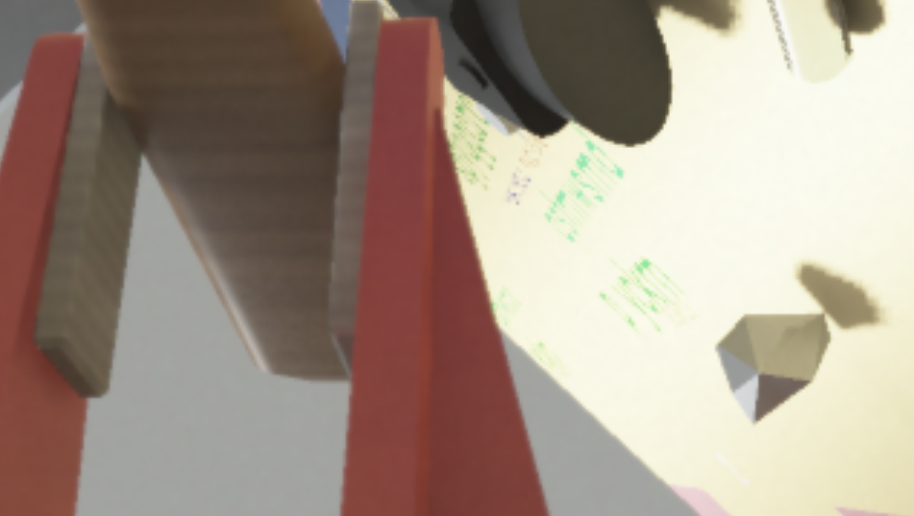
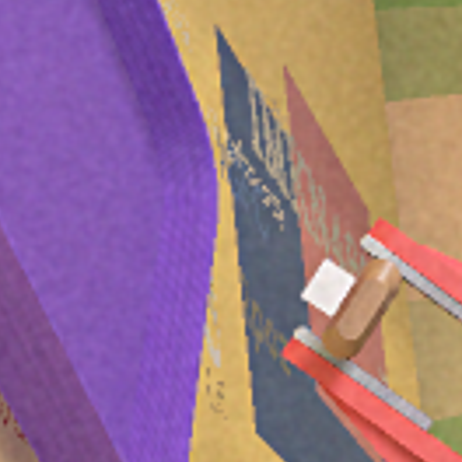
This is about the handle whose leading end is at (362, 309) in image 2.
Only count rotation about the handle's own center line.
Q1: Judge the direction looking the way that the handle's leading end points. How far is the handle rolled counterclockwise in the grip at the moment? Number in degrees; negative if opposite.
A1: -3

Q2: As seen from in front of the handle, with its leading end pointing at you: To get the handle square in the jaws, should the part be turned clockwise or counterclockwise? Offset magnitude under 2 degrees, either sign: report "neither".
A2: Clockwise

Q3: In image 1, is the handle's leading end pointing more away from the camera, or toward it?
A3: Away
